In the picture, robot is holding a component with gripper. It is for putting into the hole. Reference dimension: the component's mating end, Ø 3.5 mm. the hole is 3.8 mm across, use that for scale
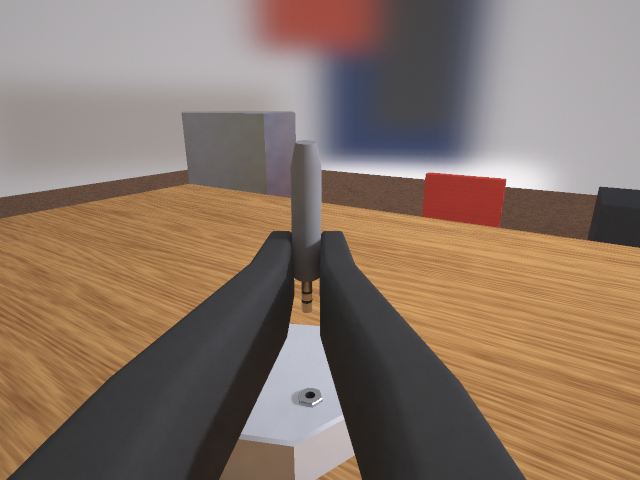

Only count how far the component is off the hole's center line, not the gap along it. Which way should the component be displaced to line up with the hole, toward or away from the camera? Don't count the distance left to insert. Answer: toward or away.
away
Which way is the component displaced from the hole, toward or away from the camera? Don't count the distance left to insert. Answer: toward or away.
toward
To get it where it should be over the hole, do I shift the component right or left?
right
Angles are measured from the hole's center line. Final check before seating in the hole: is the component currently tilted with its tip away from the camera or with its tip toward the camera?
It is tilted with its tip 7° away from the camera.
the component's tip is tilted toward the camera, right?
no
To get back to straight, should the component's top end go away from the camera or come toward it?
Away
